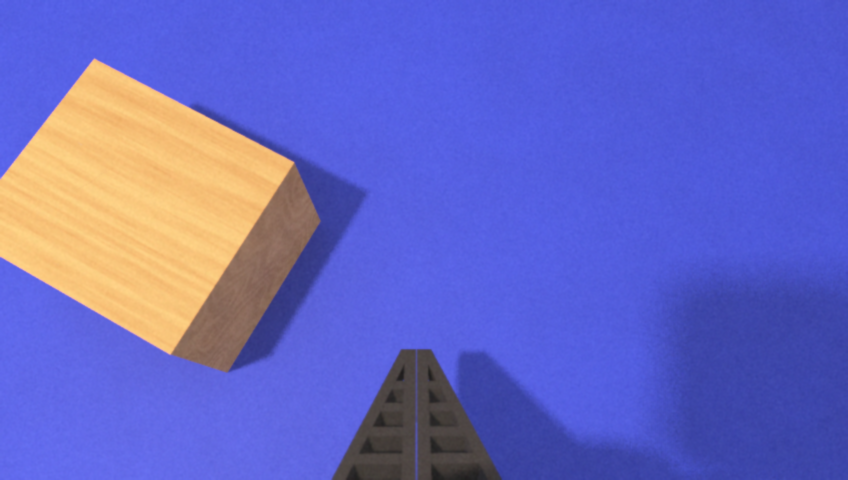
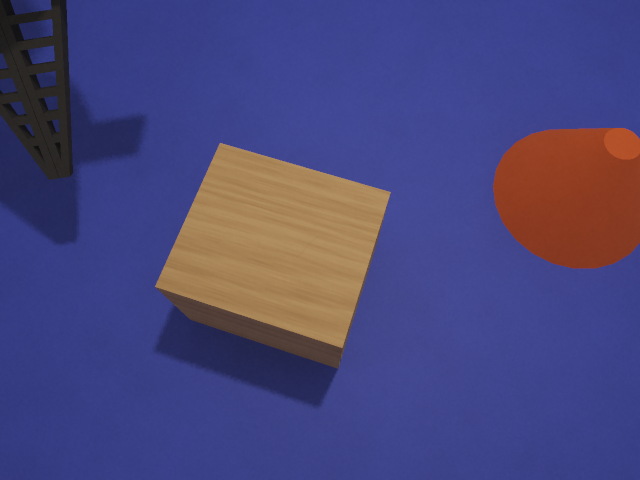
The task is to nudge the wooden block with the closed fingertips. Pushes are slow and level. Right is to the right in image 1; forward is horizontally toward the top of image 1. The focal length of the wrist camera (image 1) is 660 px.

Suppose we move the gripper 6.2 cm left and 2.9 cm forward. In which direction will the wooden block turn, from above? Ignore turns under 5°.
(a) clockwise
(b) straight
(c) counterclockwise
b

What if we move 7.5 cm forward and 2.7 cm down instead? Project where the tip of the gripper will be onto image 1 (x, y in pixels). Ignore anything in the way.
[416, 151]

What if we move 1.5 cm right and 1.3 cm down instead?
[467, 360]

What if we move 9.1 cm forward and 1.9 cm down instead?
[417, 97]
